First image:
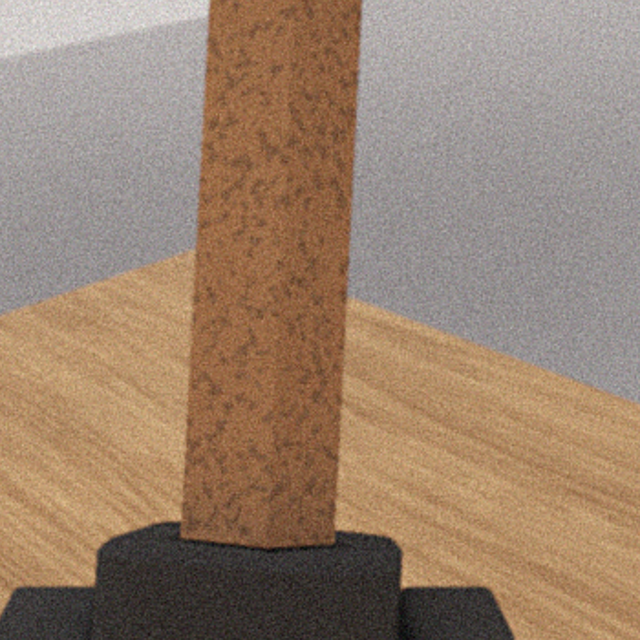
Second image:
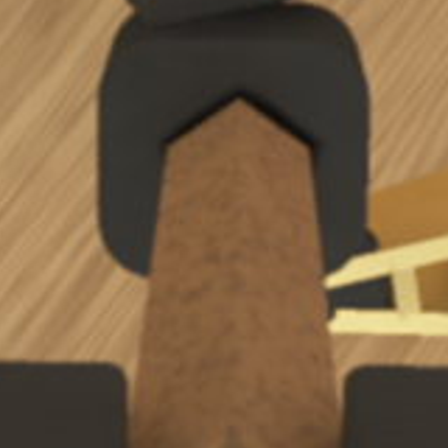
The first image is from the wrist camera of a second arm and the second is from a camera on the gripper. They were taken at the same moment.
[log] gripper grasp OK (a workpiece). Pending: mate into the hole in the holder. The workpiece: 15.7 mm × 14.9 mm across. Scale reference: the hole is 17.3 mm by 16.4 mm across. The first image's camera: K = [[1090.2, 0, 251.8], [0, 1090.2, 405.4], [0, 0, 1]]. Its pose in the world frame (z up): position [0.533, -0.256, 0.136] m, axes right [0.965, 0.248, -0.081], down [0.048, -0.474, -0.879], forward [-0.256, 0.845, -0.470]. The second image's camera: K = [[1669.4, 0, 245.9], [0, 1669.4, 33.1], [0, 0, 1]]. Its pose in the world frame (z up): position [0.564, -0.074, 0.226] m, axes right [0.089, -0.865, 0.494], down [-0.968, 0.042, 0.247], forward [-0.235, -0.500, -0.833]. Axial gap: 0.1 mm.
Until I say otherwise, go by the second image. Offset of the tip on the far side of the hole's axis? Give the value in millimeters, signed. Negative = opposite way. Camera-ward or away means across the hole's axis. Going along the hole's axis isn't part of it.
0.3
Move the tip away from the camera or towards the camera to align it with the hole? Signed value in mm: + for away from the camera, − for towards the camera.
-0.3
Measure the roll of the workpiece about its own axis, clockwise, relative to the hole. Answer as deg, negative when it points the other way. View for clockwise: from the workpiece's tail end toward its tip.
0
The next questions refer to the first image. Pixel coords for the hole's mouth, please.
(257, 539)
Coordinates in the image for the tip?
(254, 537)
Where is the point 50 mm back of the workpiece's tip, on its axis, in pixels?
(280, 55)
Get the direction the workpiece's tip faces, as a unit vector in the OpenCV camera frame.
[-0.05, 1.00, -0.01]
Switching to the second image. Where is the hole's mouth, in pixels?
(240, 166)
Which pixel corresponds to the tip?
(237, 169)
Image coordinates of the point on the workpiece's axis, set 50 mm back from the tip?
(235, 357)
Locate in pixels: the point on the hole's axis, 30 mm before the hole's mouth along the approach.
(240, 264)
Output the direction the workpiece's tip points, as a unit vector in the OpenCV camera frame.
[0.00, -0.24, 0.97]
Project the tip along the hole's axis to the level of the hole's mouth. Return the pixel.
(237, 169)
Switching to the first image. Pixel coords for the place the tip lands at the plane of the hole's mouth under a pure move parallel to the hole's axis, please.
(254, 538)
